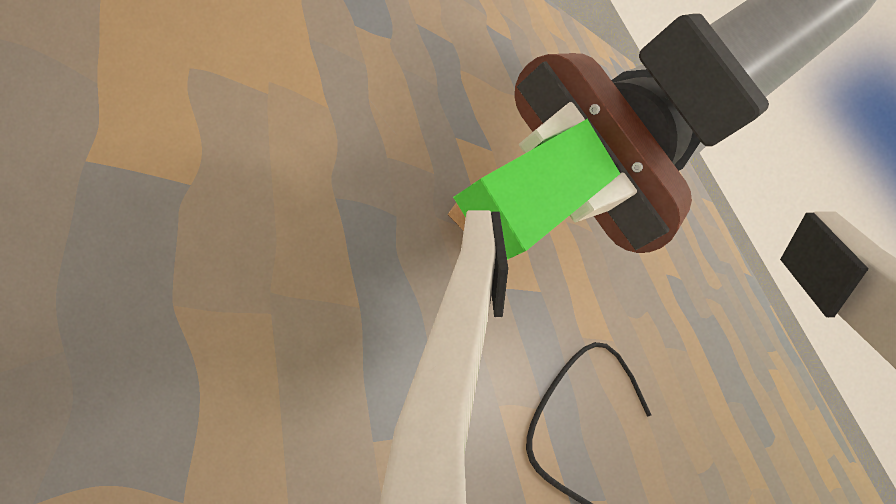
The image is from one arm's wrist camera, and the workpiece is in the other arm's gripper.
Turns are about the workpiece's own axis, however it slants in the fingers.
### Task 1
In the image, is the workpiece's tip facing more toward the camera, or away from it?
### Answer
toward
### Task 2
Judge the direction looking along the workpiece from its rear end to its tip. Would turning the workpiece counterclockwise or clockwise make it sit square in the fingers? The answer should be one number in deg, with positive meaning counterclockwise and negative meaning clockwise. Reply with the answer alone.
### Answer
-6
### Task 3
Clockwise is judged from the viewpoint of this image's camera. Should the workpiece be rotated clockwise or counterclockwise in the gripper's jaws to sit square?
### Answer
counterclockwise
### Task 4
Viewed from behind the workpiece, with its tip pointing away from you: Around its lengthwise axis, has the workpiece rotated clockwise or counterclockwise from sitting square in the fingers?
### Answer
counterclockwise
